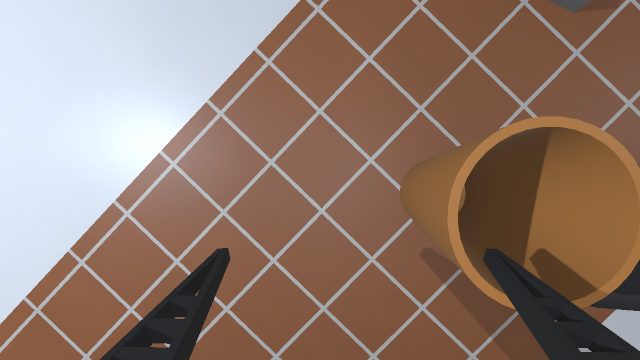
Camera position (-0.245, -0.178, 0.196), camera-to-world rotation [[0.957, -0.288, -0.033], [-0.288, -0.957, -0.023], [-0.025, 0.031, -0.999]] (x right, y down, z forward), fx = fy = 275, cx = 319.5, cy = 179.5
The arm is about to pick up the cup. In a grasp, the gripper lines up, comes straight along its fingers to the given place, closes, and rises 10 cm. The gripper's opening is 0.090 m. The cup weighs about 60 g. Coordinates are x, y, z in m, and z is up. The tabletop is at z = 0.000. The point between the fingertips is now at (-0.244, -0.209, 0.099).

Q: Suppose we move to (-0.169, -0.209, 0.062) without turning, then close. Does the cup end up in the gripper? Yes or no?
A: Yes

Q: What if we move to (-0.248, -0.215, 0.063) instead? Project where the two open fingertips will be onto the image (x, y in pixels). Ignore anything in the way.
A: (251, 244) and (436, 245)

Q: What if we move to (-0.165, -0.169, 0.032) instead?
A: (375, 116) and (532, 114)
